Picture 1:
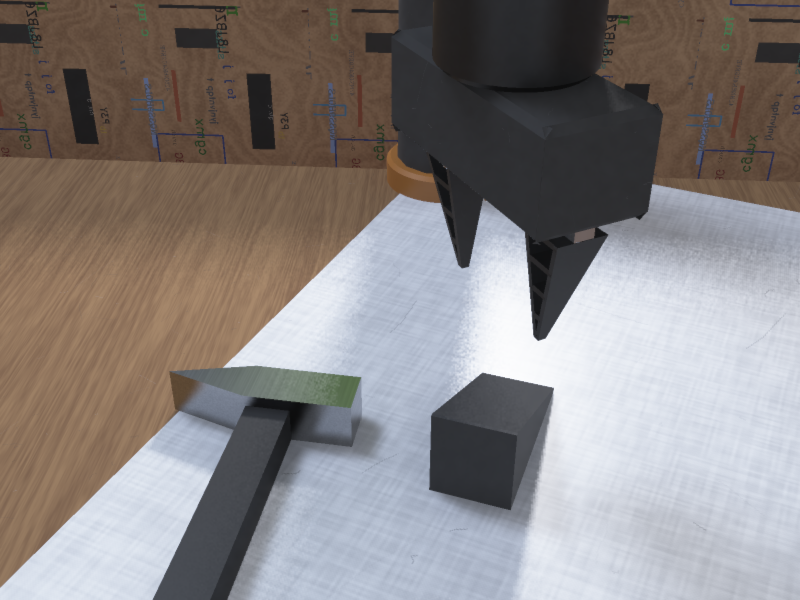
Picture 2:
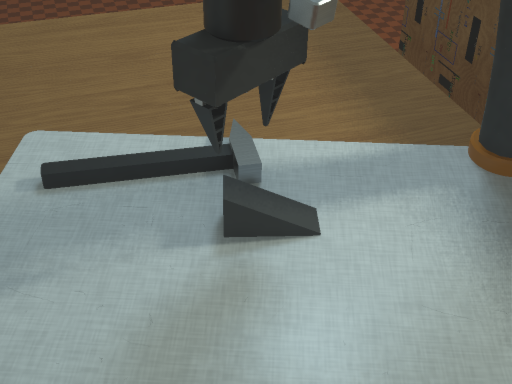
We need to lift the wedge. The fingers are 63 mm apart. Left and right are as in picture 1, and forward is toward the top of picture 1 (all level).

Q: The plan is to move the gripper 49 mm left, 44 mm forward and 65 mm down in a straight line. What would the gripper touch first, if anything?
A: Nothing
